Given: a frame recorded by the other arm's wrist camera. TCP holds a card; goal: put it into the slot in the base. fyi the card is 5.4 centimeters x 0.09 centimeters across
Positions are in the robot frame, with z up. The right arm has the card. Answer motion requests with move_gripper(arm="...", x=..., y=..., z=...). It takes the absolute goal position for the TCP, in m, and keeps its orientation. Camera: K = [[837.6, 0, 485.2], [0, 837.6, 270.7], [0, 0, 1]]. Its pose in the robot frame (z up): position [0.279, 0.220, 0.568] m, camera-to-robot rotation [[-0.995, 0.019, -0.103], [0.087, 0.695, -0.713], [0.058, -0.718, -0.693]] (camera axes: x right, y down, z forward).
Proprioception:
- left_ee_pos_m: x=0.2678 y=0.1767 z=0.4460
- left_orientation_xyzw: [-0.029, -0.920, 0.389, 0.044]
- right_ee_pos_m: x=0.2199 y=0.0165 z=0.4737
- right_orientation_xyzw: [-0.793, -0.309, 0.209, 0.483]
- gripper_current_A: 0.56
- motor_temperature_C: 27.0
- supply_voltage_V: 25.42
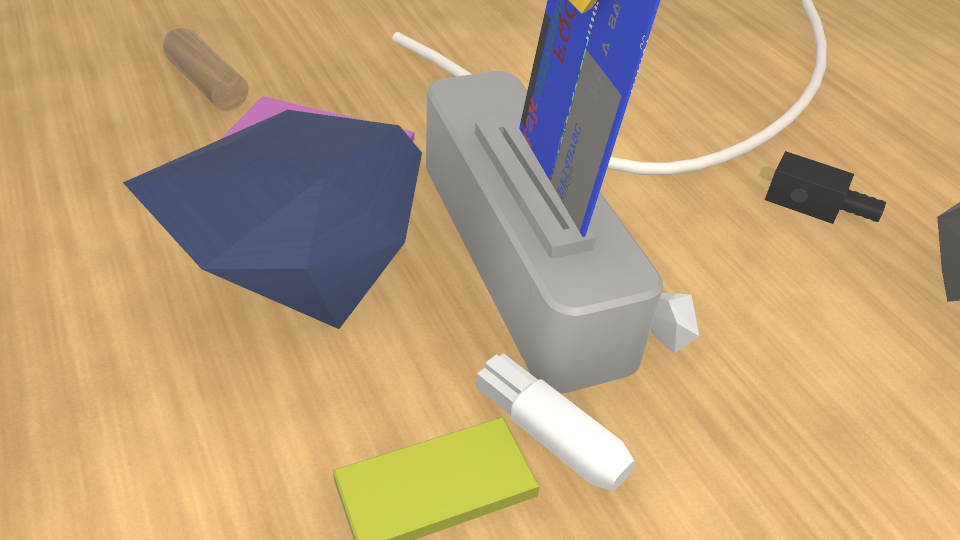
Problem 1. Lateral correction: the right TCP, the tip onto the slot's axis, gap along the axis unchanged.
move_gripper(arm="right", x=0.2231, y=0.0036, z=0.4737)
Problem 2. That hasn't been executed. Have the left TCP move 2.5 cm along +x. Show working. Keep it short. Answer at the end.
Now at x=0.2678 y=0.1767 z=0.4460
Move by x=0.0250 y=0.0000 z=0.0000
x: 0.2678 + 0.0250 = 0.2928
y: 0.1767 + 0.0000 = 0.1767
z: 0.4460 + 0.0000 = 0.4460
Final answer: move_gripper(arm="left", x=0.2928, y=0.1767, z=0.4460)
